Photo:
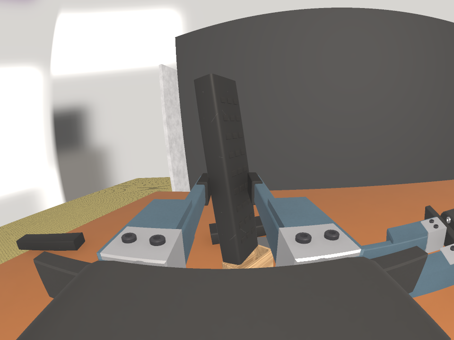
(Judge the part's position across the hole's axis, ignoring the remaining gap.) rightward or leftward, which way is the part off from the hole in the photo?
leftward

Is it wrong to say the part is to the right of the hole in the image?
Yes

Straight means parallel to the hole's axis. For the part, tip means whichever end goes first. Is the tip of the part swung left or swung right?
It's swung right.

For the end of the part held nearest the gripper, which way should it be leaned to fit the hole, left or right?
right

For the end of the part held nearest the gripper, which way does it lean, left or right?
left

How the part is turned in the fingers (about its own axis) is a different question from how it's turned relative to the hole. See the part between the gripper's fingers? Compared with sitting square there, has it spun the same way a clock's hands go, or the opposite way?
It has spun the same way as a clock's hands, by 31°.

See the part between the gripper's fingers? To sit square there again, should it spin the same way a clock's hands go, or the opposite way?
It should spin the opposite way to a clock's hands, by 31°.

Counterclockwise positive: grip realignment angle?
+31°

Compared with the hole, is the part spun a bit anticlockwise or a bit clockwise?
anticlockwise
